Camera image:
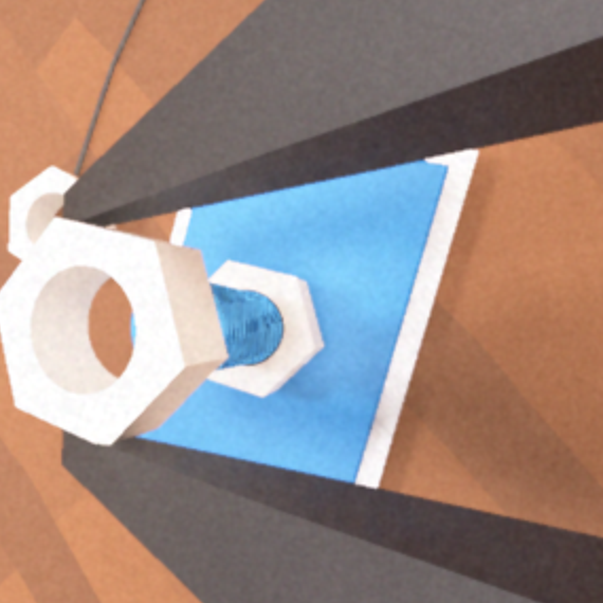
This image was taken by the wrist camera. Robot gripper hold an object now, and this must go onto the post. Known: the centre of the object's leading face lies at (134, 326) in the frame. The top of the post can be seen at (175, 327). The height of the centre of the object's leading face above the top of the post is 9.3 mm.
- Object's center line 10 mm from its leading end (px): (104, 328)
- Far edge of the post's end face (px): (132, 326)
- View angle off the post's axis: 20°
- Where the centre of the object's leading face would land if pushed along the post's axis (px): (154, 326)
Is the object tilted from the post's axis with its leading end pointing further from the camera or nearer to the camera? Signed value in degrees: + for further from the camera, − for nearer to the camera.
-6
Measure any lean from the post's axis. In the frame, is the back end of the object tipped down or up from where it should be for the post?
down
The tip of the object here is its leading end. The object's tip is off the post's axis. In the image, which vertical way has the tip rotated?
Up
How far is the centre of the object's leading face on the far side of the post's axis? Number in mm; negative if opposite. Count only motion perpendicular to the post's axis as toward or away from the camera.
4.4
